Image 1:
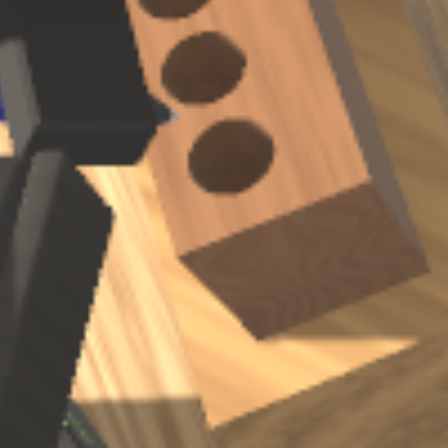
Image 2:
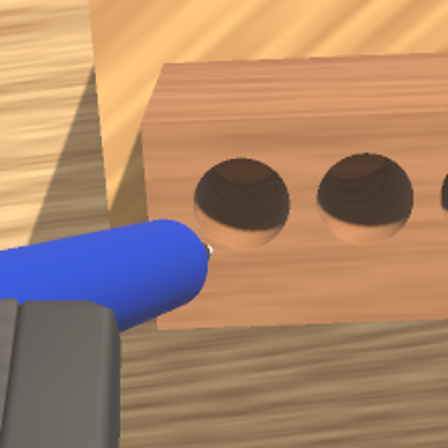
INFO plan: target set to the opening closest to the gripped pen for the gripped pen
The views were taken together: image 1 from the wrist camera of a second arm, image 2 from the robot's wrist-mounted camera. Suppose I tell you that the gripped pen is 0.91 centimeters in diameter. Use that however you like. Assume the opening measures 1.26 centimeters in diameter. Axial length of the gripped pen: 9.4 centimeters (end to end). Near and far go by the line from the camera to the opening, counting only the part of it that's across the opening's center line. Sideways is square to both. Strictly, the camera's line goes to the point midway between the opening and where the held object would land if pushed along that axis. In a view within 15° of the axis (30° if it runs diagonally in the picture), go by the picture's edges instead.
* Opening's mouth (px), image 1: (231, 156)
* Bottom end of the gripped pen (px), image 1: (176, 117)
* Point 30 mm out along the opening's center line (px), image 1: (153, 59)
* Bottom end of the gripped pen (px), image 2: (208, 250)
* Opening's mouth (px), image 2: (241, 204)
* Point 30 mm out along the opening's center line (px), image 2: (236, 297)
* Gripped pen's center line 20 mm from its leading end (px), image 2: (145, 270)
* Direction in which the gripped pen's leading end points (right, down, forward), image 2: [0.26, -0.11, 0.96]
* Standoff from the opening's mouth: 19.9 mm
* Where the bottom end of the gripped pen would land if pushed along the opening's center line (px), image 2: (215, 194)
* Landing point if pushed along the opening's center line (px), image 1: (227, 178)
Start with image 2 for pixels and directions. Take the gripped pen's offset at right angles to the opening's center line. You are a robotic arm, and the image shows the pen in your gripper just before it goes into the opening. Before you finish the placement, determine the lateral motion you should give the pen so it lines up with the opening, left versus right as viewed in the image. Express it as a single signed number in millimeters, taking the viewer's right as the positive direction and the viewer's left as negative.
+3.4 mm
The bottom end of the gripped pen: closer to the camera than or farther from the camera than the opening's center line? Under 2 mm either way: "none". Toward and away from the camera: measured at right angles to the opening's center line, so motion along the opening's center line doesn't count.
none
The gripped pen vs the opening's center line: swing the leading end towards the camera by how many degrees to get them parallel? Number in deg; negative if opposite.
14
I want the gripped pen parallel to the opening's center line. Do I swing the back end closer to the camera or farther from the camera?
Farther
